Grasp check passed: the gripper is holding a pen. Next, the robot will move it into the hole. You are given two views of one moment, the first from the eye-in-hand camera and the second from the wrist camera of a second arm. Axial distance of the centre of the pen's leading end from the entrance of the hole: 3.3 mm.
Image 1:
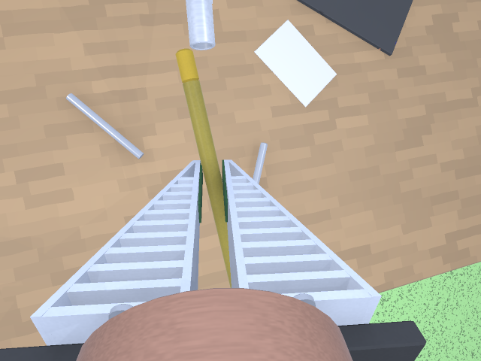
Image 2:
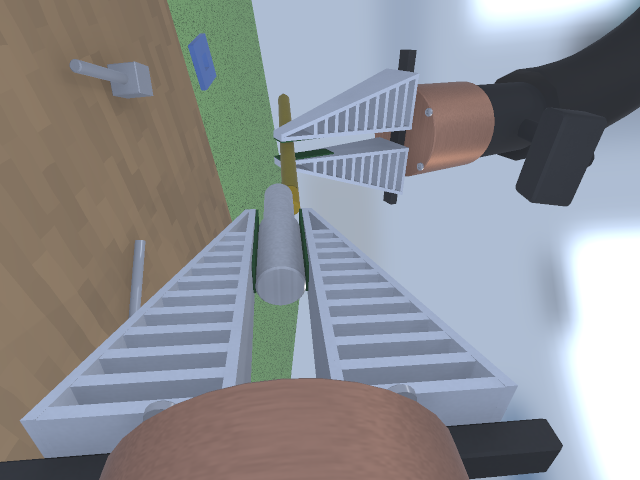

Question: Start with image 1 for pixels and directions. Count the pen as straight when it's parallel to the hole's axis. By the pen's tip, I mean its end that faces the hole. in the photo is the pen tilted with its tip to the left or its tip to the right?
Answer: left
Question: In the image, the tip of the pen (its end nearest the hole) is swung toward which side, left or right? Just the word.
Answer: left
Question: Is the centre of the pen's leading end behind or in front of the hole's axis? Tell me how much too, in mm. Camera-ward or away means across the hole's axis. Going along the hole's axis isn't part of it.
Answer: In front, 5.4 mm
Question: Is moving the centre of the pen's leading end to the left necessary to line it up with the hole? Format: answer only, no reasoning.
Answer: No
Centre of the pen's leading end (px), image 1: (183, 50)
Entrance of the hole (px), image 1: (202, 46)
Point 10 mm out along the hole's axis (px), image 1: (204, 68)
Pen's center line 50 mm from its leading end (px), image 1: (208, 158)
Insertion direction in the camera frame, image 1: [-0.07, -0.99, -0.13]
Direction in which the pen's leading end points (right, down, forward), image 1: [-0.21, -0.97, -0.14]
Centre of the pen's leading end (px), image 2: (291, 209)
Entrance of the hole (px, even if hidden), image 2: (278, 195)
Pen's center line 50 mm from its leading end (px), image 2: (287, 155)
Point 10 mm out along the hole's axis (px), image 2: (278, 185)
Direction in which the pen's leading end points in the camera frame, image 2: [0.09, 0.65, -0.76]
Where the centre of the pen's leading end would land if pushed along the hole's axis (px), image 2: (291, 213)
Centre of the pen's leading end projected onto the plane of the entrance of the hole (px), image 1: (183, 43)
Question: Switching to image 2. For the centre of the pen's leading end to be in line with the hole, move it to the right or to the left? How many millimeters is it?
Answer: Left, 5.4 mm
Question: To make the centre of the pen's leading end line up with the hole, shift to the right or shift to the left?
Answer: Left
